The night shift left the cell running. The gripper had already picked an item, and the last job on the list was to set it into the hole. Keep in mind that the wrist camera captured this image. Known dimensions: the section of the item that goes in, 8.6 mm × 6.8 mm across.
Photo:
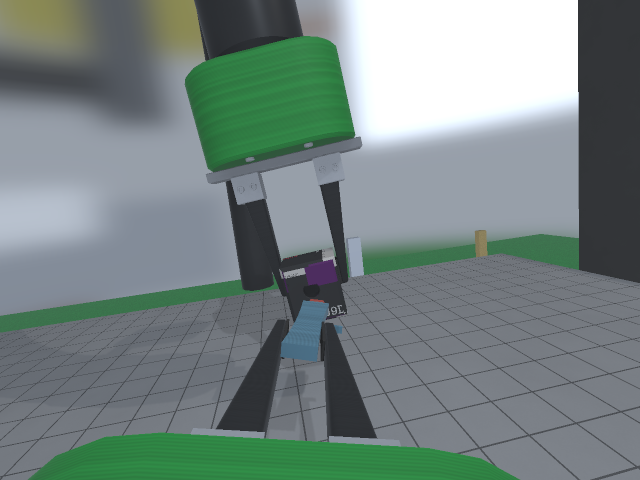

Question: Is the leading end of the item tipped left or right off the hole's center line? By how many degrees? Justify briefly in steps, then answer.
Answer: Leading end at (316, 303)
50 mm back along its center line: (301, 344)
If it were straight, that would be at (317, 353)
The difference has a component of 15.4 px left
At about 2.55 px/mm, that's 15.4 / 2.55 = 6.0 mm
Its rear end leans asin(6.0 / 50) = 7° that way, so its leading end points right
=> 7° right
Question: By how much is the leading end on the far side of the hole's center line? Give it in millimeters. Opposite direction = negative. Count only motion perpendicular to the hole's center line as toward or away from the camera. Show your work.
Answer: Leading end at (316, 303), hole at (311, 290)
Gap along the axis ≈ 15.8 mm
Pushed straight in, it lands at (316, 293)
Its miss has a component of 2.9 px away from the camera
Scale that way ≈ 1.59 px/mm
Offset = 2.9 / 1.59 = 1.8 mm
=> 1.8
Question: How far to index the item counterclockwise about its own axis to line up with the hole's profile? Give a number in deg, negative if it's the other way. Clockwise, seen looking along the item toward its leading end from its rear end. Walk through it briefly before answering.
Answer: Across its leading end, its midline runs from (309, 302) to (324, 304)
Matched to the hole, that would run from (309, 305) to (324, 302)
So it's rolled about 18° clockwise
=> 18
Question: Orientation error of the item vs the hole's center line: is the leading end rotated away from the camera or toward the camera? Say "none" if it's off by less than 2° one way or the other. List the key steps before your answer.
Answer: If it were straight, the item would be seen about 23° from end-on
It's seen about 20° from end-on
Its rear end leans 23 - 20 = 3° toward the camera, so its leading end points away from the camera
=> away
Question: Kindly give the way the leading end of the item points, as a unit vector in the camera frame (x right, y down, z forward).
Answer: [0.11, -0.12, 0.99]
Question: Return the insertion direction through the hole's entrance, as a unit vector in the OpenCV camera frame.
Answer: [-0.01, -0.20, 0.98]
